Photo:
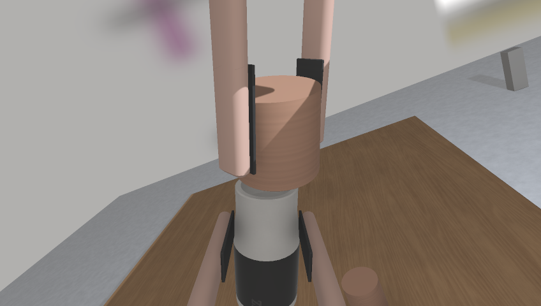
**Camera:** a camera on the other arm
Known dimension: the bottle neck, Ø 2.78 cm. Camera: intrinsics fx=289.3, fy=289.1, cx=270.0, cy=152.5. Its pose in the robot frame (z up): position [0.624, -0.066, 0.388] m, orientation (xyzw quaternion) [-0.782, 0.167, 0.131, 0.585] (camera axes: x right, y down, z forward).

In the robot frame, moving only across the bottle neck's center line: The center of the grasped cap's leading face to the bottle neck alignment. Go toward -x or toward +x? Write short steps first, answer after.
Move to the right ≈ -4.5 mm, along [0.91, -0.12, -0.41]
Move away from the viewer ≈ 10.7 mm, along [0.15, 0.99, 0.05]
x: -4.5 × 0.91 + 10.7 × 0.15 = -2.5 mm
So: -x
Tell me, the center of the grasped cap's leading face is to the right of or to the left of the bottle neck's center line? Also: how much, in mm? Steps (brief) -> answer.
Leading end at [277, 167], bottle neck at [266, 184]
Gap along the axis ≈ 12.9 mm
Pushed straight on, it lands at [277, 196]
Its miss has a component of 10.5 px to the right
Scale that way ≈ 2.37 px/mm
Offset = 10.5 / 2.37 = 4.4 mm
So: right, 4.4 mm
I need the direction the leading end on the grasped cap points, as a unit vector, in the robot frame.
[-0.31, 0.22, -0.92]
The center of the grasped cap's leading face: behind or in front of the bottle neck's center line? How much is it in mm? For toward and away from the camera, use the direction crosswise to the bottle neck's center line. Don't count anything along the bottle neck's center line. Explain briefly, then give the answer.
Leading end at [277, 167], bottle neck at [266, 184]
Gap along the axis ≈ 12.9 mm
Pushed straight on, it lands at [277, 196]
Its miss has a component of 12.2 px toward the viewer
Scale that way ≈ 1.14 px/mm
Offset = 12.2 / 1.14 = 10.7 mm
So: in front, 10.7 mm
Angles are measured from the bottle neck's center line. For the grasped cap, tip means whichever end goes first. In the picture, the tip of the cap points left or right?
right
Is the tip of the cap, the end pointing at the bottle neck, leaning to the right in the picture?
Yes
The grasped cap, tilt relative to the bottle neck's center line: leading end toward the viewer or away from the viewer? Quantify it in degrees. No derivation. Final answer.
away, 7°
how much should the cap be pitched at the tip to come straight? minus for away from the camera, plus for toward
+7°
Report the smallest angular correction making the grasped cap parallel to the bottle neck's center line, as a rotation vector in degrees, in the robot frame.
[-6, 5, 3]
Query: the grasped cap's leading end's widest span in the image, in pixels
83 px
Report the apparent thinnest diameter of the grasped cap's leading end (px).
43 px
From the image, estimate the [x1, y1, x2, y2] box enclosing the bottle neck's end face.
[236, 171, 296, 199]
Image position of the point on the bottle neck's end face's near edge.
[265, 199]
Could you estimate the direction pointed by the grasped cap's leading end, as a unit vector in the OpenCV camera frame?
[0.06, 0.88, 0.48]
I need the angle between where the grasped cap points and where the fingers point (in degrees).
8°
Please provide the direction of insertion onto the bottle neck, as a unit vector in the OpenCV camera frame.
[-0.01, 0.93, 0.36]
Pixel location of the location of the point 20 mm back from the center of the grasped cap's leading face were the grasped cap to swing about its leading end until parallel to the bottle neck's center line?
[278, 117]
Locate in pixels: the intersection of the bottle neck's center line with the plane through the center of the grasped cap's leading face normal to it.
[266, 157]
